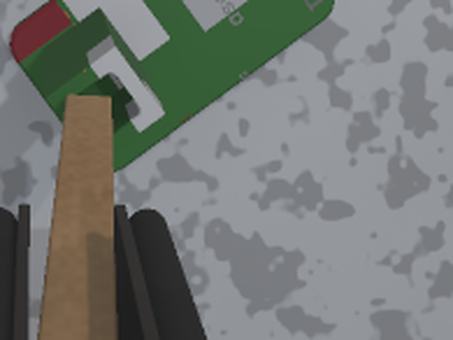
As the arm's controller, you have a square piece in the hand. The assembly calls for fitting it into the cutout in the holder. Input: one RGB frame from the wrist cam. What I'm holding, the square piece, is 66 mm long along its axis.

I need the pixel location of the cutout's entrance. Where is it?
(106,107)
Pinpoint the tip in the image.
(88,117)
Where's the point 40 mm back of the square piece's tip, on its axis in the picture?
(81,276)
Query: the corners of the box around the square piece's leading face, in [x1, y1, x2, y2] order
[65, 94, 111, 140]
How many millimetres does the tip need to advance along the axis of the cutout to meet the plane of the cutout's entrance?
0.9 mm
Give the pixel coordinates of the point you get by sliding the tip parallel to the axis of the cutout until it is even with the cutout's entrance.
(88,115)
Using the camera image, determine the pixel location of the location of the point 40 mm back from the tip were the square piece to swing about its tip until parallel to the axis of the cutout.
(114,248)
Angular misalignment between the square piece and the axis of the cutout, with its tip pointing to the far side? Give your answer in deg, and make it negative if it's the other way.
-4
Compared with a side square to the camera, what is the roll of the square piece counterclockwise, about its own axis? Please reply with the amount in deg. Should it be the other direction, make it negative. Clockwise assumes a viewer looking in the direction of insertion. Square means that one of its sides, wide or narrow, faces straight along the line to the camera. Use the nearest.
2
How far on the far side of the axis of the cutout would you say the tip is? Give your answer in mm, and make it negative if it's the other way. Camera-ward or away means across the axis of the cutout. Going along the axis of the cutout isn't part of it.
0.7
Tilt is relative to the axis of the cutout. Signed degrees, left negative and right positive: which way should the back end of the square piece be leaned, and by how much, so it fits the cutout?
+7°
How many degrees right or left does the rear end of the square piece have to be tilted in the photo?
7° right.
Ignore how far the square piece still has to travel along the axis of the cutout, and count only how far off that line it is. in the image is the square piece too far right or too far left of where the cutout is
too far left
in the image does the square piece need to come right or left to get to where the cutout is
right
